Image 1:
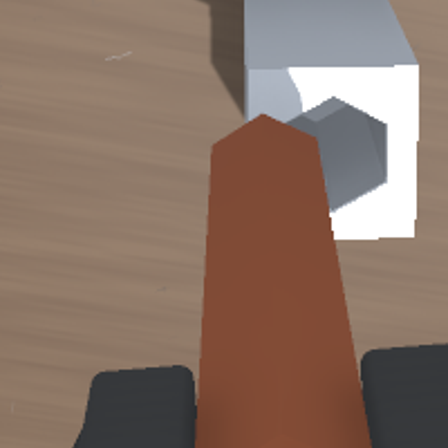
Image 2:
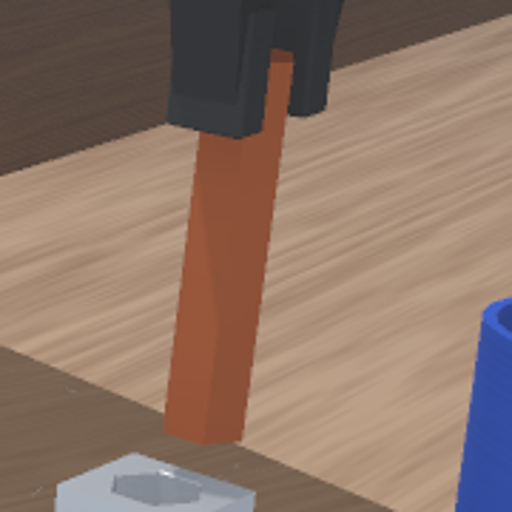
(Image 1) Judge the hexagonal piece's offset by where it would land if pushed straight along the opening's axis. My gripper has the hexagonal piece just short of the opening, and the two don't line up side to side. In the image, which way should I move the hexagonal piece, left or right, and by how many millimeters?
Right, 9 mm
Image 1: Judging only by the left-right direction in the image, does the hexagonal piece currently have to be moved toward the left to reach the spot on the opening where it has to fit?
No
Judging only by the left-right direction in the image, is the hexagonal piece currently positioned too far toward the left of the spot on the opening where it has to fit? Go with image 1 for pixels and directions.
Yes
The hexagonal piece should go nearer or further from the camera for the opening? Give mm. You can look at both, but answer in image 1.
Further, 3 mm.
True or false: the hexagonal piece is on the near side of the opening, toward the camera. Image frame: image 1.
True
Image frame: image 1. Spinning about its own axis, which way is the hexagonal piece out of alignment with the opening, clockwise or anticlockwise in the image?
It's out anticlockwise.
